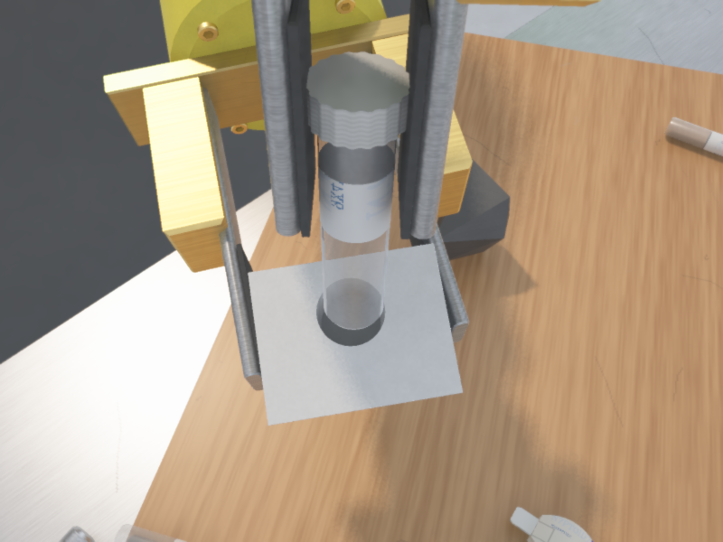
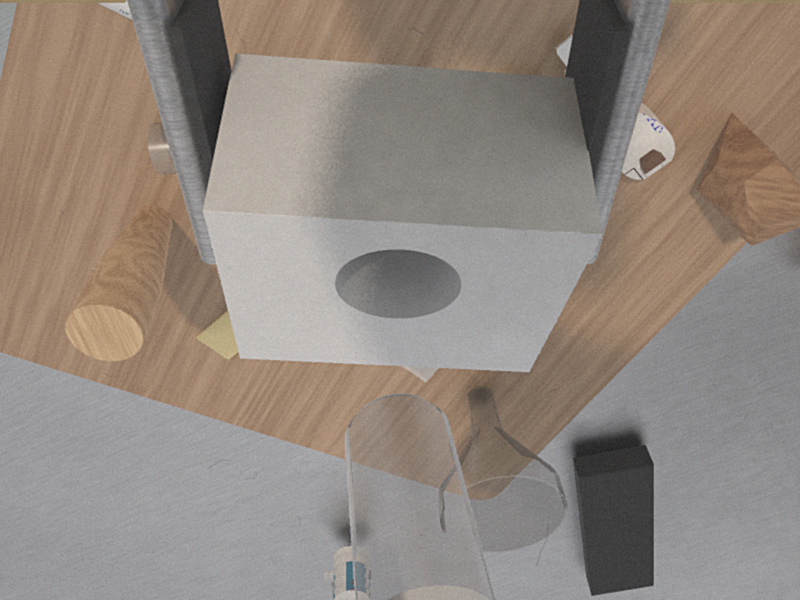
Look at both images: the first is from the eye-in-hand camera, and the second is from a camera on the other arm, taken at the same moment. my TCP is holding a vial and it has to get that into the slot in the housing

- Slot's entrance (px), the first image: (350, 311)
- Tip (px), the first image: (353, 307)
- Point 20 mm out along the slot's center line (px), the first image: (350, 295)
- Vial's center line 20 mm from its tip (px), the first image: (355, 227)
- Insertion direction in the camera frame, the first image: [-0.01, 0.21, 0.98]
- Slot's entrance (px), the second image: (398, 286)
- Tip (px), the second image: (396, 431)
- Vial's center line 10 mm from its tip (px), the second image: (409, 506)
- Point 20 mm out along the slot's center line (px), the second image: (394, 463)
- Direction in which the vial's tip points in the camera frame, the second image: [-0.11, -0.50, 0.86]
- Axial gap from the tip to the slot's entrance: 16.2 mm
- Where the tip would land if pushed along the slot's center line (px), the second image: (399, 294)
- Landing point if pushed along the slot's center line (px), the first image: (353, 319)
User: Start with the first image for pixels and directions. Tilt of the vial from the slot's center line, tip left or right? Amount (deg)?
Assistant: 1° left
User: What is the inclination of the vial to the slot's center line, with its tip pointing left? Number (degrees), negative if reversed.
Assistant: 1
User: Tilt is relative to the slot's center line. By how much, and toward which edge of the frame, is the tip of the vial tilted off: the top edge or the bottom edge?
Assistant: 29° toward the bottom edge
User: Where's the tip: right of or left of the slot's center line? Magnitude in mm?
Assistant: 0.5 mm right
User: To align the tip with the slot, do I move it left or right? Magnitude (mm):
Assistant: 0.5 mm left
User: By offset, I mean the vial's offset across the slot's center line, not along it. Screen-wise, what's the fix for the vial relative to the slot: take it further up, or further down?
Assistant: Take it further up on the screen.
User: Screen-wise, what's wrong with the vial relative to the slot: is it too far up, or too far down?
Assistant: It's too far down on the screen.
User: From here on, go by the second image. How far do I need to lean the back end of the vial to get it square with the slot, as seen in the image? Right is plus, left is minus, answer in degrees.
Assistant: -7°
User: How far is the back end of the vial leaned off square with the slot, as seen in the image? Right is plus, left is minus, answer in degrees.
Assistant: 7°
